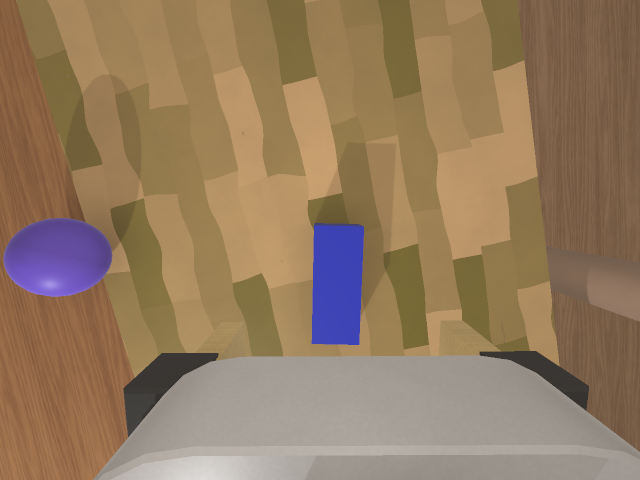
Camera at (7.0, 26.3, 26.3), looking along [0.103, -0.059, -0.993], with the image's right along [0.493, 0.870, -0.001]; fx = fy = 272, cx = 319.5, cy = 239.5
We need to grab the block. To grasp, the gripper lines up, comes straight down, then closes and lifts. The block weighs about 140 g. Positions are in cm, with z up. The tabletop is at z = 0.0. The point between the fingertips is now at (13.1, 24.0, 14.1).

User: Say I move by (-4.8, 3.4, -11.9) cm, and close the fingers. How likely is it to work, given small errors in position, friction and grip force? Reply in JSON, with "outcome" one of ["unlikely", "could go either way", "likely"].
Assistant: {"outcome": "could go either way"}
